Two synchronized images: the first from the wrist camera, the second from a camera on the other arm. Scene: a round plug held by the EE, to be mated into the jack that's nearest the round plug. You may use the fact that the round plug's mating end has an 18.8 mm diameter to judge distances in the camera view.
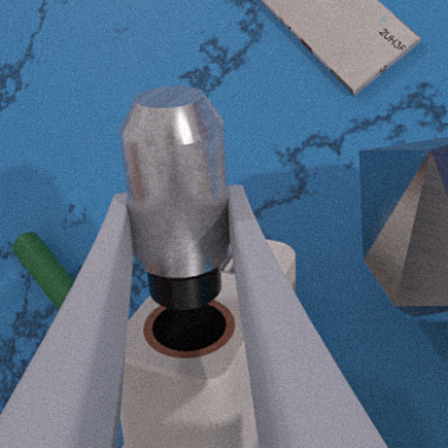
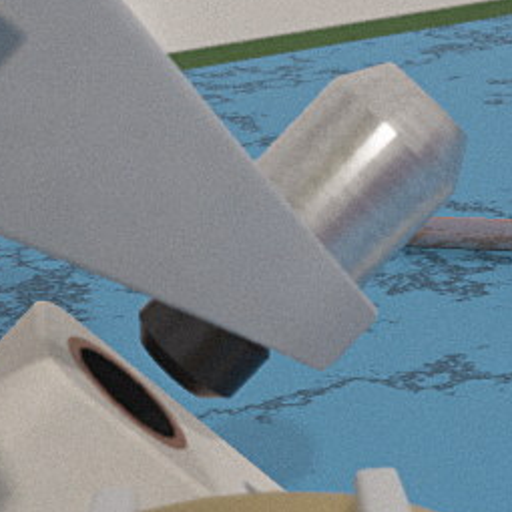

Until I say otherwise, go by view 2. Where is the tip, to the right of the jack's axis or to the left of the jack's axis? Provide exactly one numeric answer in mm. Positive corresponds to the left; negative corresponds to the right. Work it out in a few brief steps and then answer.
Tip at (172, 367), jack at (128, 392)
Gap along the axis ≈ 6.8 mm
Pushed straight in, it lands at (141, 400)
Its miss has a component of 14.8 px to the right
Scale that way ≈ 6.77 px/mm
Offset = 14.8 / 6.77 = 2.2 mm
Answer: -2.2
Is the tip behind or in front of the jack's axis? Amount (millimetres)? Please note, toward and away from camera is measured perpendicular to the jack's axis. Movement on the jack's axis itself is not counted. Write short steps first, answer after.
View 2: tip at (172, 367), jack at (128, 392)
View 1: tip at (186, 295), jack at (189, 325)
Let g be the gap along the axis, d the offset away from view 2's camera, and s the offset to the right in view 2
s ≈ 2.2 mm
In view 2 it looks 7.2 mm out along the axis: 0.97 g + 0.23 d = 7.2
In view 1 it looks -0.1 mm across the axis (right is positive): -0.67 d + 0.74 s = -0.1
Solving: g = 6.8 mm, d = 2.6 mm
Answer: 2.6 mm behind
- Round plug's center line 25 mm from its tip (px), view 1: (178, 210)
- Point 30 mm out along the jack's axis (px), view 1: (180, 224)
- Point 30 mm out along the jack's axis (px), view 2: (268, 245)
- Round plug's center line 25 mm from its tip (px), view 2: (289, 246)
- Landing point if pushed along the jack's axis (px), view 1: (188, 316)
